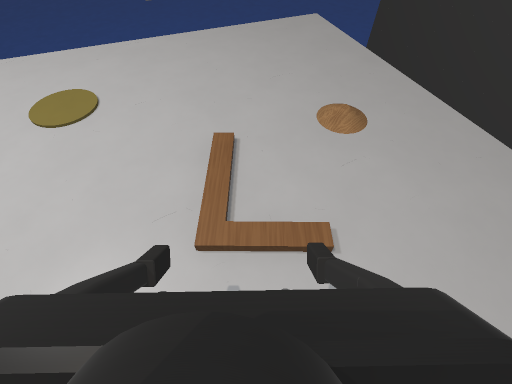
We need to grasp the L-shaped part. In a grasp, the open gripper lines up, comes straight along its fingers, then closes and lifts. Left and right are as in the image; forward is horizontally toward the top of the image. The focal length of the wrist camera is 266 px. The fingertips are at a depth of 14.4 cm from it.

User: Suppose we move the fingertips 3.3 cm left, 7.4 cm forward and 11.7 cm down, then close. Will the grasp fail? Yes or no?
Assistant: Yes

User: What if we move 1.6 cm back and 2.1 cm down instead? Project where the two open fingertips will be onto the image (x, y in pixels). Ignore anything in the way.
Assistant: (174, 299) and (304, 296)

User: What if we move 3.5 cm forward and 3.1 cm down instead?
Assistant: (191, 229) and (294, 227)

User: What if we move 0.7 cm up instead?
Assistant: (167, 250) and (308, 248)

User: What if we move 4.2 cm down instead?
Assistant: (186, 283) and (297, 281)

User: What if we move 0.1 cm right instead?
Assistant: (172, 256) and (308, 253)

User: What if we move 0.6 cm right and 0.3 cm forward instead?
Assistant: (182, 250) and (316, 248)

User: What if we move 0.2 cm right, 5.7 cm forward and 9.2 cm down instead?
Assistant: (209, 242) and (287, 240)
